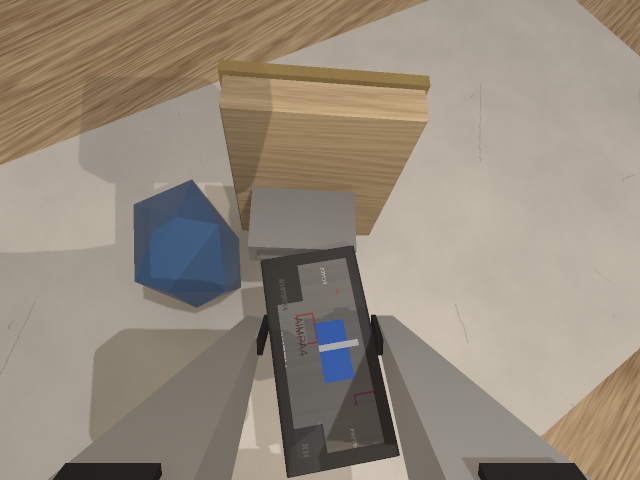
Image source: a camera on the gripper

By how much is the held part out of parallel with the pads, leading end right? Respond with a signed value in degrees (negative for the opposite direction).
-10
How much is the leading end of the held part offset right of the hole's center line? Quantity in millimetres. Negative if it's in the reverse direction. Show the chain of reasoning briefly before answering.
Leading end at [307, 256], hole at [301, 255]
Gap along the axis ≈ 3.7 mm
Pushed straight in, it lands at [307, 247]
Its miss has a component of 5.9 px right
Scale that way ≈ 2.32 px/mm
Offset = 5.9 / 2.32 = 2.5 mm
So: 2.5
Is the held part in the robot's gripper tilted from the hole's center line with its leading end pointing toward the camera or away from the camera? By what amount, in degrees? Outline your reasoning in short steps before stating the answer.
If it were straight, the held part would be seen about 69° from end-on
It's seen about 70° from end-on
Its tail end leans 70 - 69 = 1° away from the camera, so its leading end points toward the camera
So: Toward, 1 deg
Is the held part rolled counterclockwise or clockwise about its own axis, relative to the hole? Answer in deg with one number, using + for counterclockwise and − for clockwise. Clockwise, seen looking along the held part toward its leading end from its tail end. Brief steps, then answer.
Across its leading end, its midline runs from [261, 263] to [353, 248]
Matched to the hole, that would run from [260, 262] to [352, 250]
So it's rolled about 6° counterclockwise
So: 6
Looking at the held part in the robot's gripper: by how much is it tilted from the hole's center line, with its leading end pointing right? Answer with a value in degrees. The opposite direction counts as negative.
-10
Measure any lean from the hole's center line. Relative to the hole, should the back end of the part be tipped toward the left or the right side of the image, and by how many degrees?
Toward the left side, 10 degrees
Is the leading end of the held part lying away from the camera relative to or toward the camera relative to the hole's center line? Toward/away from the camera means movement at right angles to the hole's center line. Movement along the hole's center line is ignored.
Toward
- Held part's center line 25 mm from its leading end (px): [317, 314]
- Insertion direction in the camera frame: [0.00, -0.92, 0.40]
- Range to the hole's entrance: 17.9 cm
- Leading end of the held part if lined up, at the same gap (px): [301, 263]
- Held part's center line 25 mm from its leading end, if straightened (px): [306, 315]
